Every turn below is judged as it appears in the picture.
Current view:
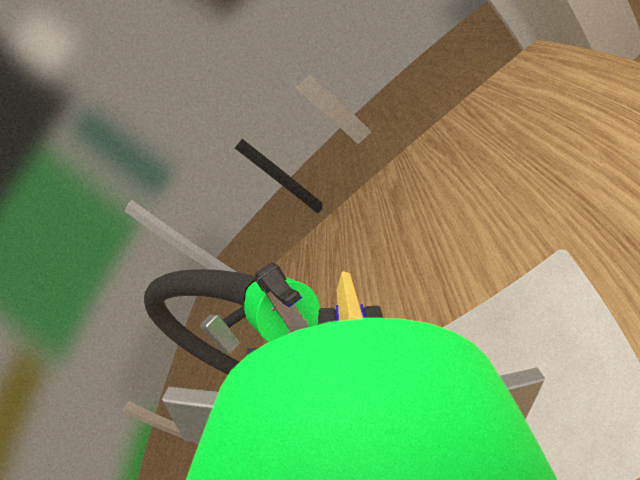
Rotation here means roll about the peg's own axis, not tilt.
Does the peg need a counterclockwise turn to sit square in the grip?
Yes
